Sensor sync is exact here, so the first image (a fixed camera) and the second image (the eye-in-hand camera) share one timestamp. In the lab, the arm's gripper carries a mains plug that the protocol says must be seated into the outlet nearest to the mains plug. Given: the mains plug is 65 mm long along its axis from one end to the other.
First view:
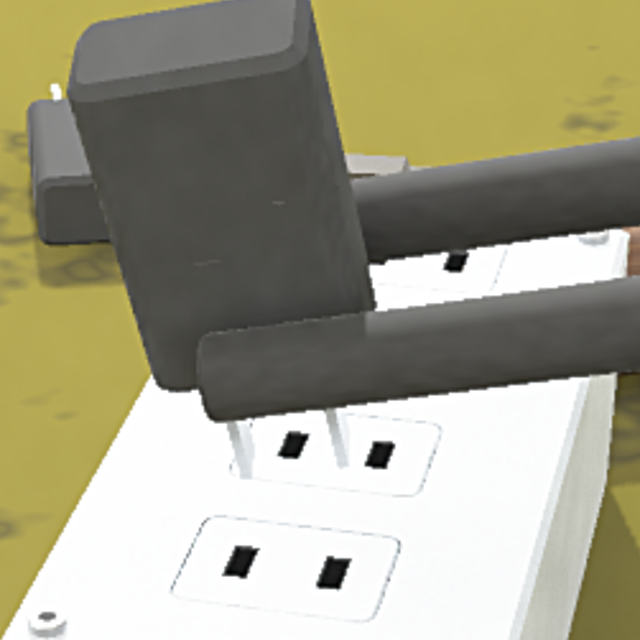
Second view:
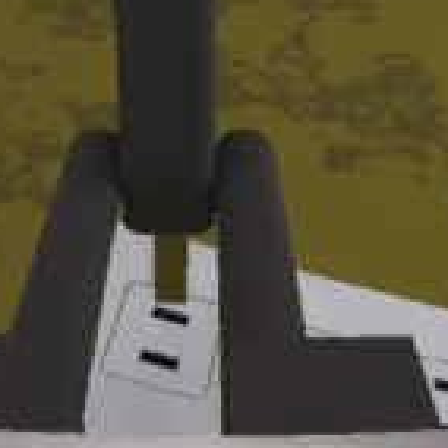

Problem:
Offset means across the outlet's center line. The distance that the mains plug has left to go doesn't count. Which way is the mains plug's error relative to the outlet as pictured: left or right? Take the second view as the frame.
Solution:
Left
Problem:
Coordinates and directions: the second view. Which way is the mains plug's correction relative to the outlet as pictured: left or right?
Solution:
Right
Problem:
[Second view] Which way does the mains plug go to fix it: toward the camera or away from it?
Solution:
Away from the camera, 1 mm.
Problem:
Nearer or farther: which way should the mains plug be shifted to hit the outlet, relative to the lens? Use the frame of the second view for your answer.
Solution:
Farther
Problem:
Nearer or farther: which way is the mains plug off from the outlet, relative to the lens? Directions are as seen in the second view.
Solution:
Nearer
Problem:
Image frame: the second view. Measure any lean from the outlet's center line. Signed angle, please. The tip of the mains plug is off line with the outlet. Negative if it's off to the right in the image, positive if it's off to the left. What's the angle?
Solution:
-13°
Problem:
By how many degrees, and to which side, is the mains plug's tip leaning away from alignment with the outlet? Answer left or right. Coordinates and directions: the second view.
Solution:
13 degrees, right
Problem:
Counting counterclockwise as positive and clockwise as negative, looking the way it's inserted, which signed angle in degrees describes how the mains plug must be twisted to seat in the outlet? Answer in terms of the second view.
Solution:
-8°
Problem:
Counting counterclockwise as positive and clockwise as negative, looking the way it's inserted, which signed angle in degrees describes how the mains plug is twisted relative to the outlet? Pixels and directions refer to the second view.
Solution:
8°
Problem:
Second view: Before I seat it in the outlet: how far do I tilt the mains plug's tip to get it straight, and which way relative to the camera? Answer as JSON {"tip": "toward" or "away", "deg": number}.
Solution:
{"tip": "away", "deg": 9}
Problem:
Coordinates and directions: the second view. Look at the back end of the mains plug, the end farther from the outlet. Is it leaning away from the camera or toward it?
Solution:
Away
